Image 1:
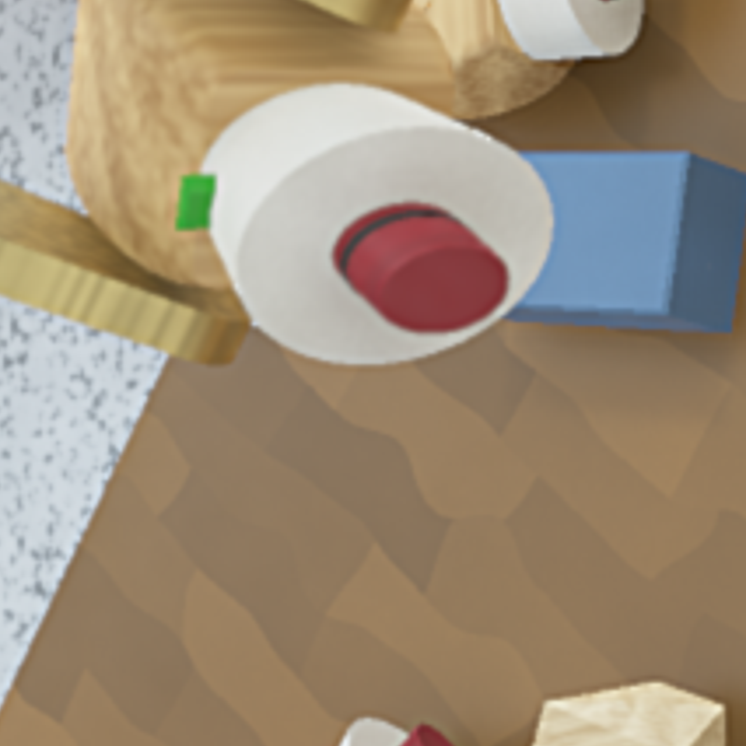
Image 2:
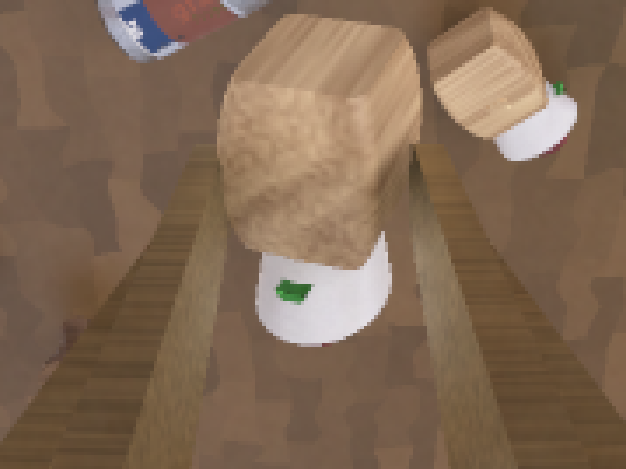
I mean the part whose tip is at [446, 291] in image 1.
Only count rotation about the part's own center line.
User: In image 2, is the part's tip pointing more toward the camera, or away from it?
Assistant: Away
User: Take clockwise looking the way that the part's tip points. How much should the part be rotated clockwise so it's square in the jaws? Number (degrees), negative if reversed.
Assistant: -20
